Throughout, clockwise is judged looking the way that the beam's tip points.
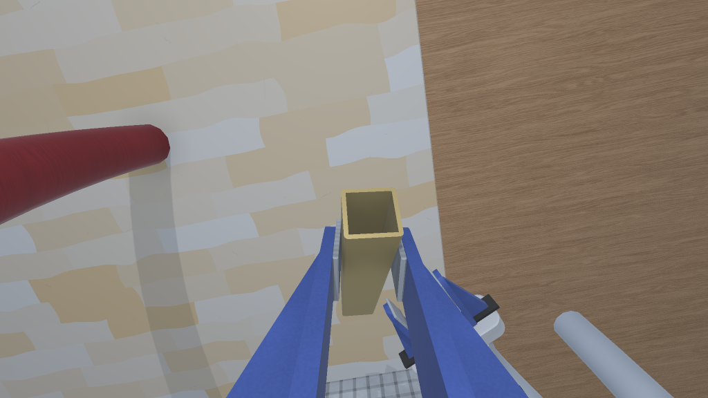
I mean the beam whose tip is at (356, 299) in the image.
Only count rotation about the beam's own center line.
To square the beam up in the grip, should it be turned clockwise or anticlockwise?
Clockwise
